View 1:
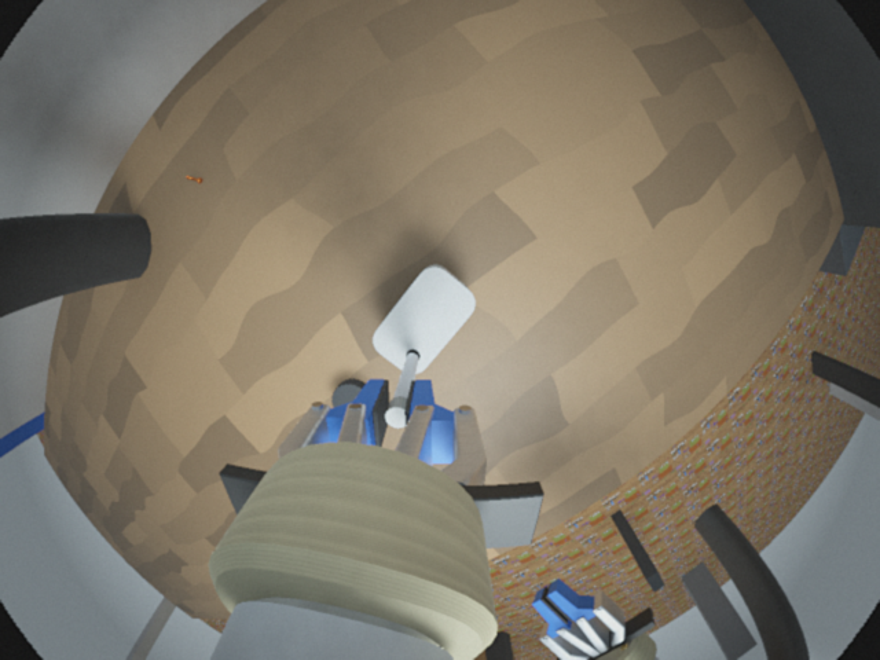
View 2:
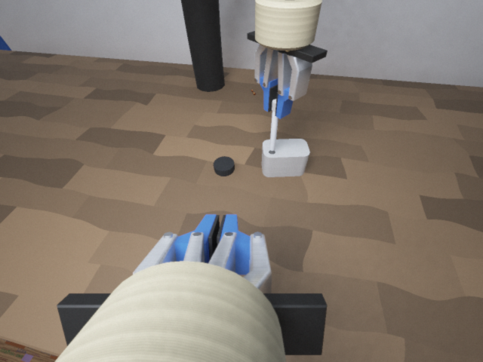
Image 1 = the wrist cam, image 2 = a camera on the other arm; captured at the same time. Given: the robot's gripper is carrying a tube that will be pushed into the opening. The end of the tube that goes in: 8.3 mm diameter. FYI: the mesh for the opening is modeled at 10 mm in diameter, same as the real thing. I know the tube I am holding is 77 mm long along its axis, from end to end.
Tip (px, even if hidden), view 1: [412, 358]
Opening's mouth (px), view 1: [413, 355]
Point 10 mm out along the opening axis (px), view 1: [411, 360]
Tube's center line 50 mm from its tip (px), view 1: [403, 391]
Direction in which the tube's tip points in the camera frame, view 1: [0.00, -0.25, 0.97]
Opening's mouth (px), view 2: [272, 152]
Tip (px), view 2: [272, 149]
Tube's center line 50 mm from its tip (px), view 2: [274, 120]
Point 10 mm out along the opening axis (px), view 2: [272, 147]
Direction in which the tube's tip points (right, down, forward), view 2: [0.02, 0.64, 0.77]
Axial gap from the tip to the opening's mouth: 0.61 cm
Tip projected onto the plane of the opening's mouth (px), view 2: [272, 152]
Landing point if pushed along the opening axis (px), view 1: [413, 356]
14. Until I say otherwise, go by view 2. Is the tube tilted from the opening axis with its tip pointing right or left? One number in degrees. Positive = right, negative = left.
0.4
